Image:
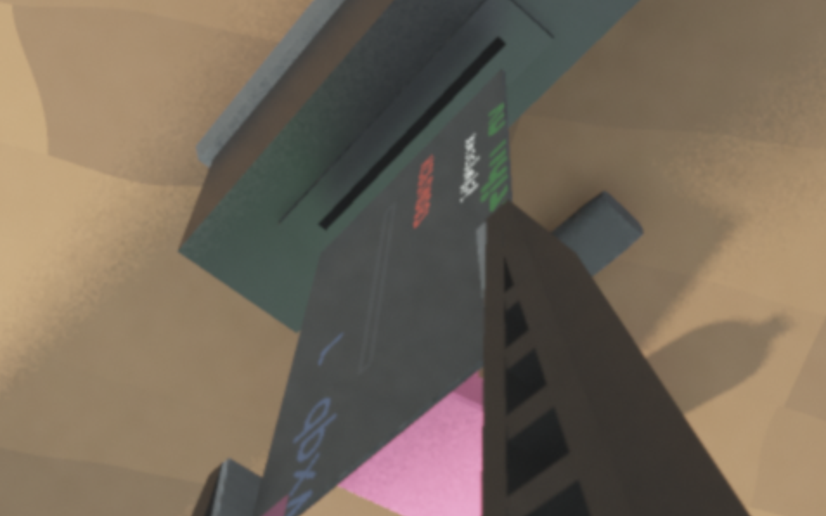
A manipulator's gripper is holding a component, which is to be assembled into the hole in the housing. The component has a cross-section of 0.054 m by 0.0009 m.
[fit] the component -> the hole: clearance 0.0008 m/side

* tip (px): x=406, y=168
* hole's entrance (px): x=405, y=140
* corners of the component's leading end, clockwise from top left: x=496, y=73, x=499, y=76, x=327, y=251, x=324, y=248
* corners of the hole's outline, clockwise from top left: x=497, y=35, x=506, y=43, x=326, y=230, x=317, y=224
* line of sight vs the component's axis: 26 deg
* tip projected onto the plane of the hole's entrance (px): x=407, y=147
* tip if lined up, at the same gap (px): x=404, y=160
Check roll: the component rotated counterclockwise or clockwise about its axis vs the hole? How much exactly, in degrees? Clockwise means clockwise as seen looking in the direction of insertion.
0 deg
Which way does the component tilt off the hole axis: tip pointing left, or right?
right
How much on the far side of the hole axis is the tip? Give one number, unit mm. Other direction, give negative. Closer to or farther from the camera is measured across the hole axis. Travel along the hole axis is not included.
+1.7
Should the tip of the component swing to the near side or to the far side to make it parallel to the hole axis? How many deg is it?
near side, 2 deg
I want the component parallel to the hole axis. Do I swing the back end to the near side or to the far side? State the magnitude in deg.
far side, 2 deg
